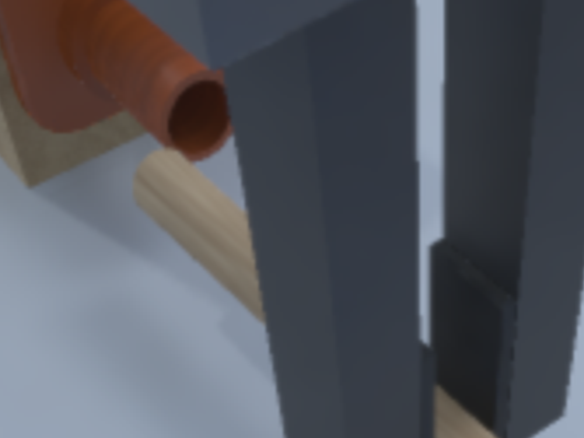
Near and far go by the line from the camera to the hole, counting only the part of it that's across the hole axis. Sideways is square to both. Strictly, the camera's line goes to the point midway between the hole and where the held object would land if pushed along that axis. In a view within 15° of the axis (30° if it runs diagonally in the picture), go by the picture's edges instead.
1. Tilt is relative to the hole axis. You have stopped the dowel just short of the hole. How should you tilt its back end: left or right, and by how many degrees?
Left, 3°
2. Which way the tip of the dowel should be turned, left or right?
It should be turned to the right.
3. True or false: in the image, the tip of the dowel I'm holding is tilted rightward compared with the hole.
False
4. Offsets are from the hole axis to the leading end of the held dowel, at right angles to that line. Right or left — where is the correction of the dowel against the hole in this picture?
Right
